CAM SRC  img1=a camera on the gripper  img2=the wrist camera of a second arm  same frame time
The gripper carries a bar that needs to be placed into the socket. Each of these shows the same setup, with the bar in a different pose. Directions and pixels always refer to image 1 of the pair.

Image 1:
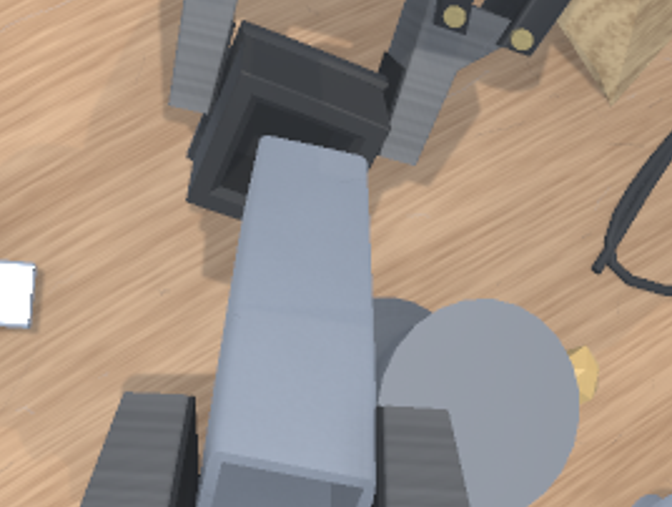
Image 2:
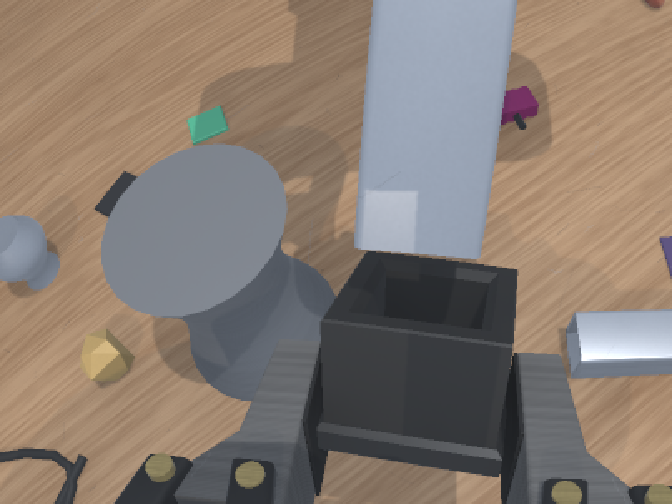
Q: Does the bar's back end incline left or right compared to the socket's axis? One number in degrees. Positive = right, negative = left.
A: -3
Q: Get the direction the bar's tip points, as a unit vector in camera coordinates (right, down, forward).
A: [0.06, -0.74, 0.67]

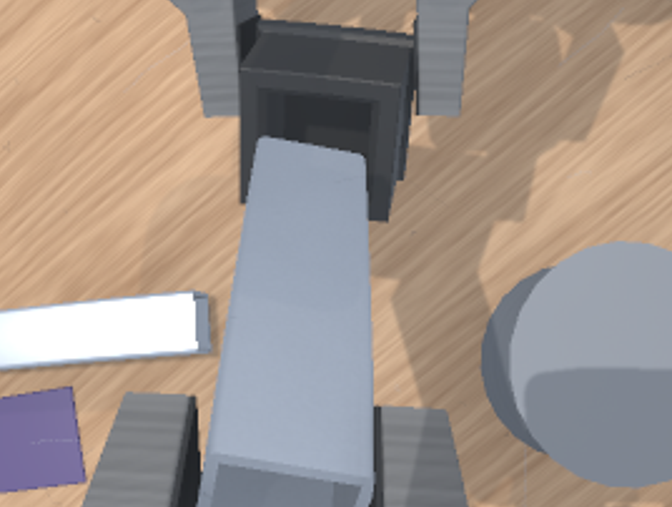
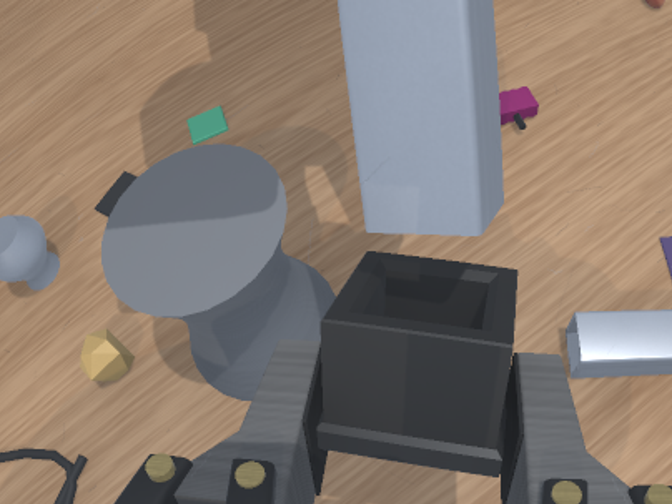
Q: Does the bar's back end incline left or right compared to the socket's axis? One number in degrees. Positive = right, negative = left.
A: 8
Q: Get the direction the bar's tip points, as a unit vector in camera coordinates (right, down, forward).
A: [0.06, -0.74, 0.67]
